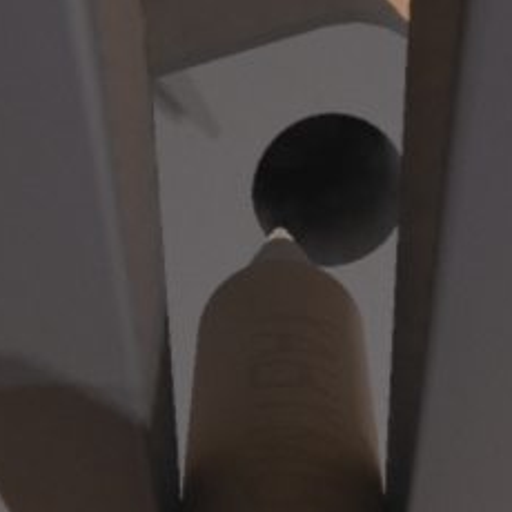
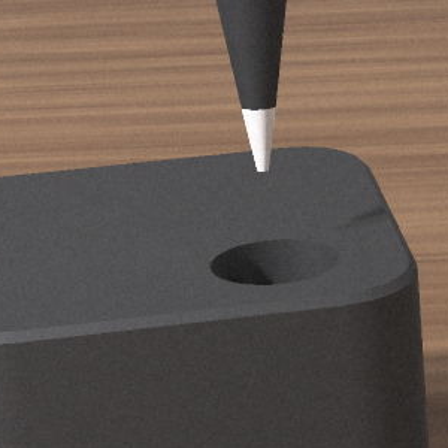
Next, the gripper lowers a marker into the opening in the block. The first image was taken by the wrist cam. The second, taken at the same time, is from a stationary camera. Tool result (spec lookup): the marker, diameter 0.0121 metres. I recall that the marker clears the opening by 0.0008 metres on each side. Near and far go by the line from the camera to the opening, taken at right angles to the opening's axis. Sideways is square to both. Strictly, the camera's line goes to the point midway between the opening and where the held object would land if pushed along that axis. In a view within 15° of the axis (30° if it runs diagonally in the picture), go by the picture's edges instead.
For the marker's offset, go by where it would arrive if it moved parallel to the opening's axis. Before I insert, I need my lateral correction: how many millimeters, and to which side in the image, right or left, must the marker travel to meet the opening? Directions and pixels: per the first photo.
5.5 mm, right

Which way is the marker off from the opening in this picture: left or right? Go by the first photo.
left

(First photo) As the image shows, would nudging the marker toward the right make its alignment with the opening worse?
No

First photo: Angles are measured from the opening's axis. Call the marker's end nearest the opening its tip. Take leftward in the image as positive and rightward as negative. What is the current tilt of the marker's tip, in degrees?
-6°
